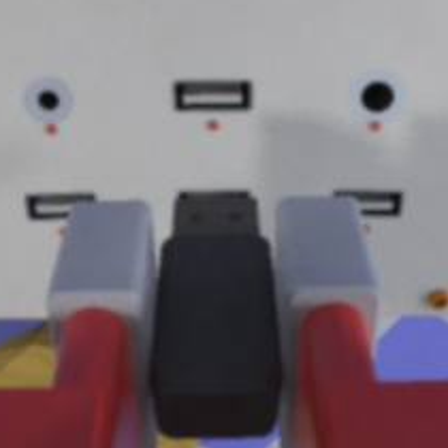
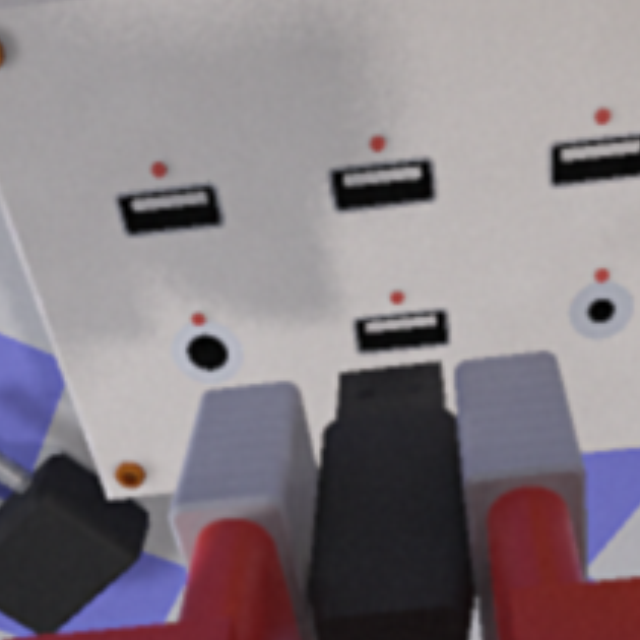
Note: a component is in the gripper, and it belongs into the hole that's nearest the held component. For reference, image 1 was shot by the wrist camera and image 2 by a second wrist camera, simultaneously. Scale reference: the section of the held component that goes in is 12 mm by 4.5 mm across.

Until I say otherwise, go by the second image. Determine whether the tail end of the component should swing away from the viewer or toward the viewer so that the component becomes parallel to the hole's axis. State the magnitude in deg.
0°

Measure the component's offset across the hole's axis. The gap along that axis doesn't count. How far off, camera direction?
7.2 mm too close to the camera.

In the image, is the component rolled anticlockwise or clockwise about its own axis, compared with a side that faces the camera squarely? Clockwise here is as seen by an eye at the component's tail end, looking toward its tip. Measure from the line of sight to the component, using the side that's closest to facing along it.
anticlockwise
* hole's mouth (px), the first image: [212, 95]
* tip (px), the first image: [215, 210]
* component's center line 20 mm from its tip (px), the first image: [216, 292]
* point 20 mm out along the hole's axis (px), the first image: [212, 149]
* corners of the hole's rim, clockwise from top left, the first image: [173, 82], [250, 81], [250, 109], [175, 110]
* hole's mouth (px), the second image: [401, 332]
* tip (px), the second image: [392, 381]
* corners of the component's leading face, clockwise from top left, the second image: [338, 370], [441, 358], [445, 392], [344, 403]
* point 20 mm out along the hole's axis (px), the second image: [403, 409]
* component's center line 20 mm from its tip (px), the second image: [392, 484]
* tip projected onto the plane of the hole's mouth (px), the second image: [392, 284]
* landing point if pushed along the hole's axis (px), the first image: [215, 134]
